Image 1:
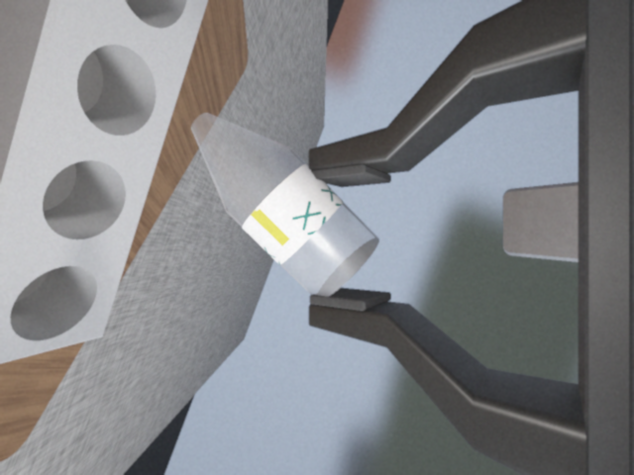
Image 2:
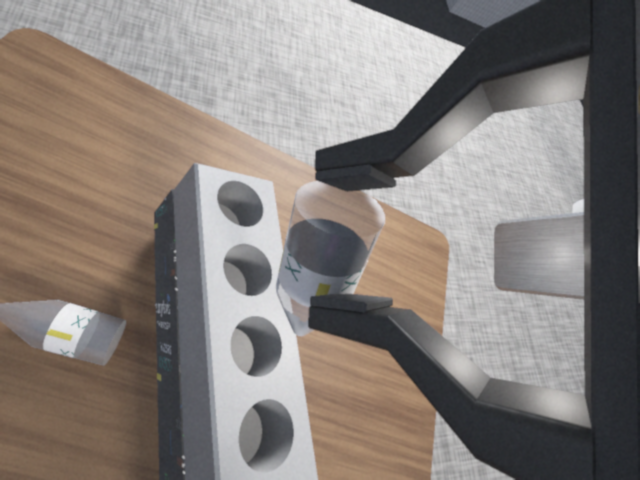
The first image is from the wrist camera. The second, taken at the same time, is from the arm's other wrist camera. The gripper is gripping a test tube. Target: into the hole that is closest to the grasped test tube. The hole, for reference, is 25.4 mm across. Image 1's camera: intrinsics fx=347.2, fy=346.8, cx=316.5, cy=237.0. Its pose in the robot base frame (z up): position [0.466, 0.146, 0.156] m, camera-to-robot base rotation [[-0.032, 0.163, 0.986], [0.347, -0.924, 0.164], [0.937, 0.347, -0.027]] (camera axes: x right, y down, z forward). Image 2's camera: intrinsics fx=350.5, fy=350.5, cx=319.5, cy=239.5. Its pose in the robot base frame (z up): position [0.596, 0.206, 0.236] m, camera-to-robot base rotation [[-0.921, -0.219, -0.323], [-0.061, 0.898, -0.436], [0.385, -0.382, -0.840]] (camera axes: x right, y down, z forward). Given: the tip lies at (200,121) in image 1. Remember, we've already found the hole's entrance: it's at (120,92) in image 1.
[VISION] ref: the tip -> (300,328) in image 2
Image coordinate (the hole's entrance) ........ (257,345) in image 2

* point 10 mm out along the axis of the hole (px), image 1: (144,100)
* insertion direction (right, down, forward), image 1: [-0.88, -0.36, 0.32]
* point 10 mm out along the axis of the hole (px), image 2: (270,341)
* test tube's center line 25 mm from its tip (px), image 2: (314,284)
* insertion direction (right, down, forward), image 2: [-0.64, 0.37, 0.68]
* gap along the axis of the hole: 30.9 mm
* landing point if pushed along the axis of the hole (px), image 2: (257,343)
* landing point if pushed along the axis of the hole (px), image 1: (120,95)

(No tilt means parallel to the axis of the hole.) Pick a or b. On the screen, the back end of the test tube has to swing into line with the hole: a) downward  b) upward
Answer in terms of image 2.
a

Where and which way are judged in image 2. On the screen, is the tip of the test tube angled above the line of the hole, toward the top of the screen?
No

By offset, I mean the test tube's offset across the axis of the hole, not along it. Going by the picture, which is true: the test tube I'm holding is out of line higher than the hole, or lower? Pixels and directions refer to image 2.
higher

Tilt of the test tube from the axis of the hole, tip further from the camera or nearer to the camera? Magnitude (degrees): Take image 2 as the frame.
16 degrees further

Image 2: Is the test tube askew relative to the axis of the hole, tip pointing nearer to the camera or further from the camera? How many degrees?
16 degrees further
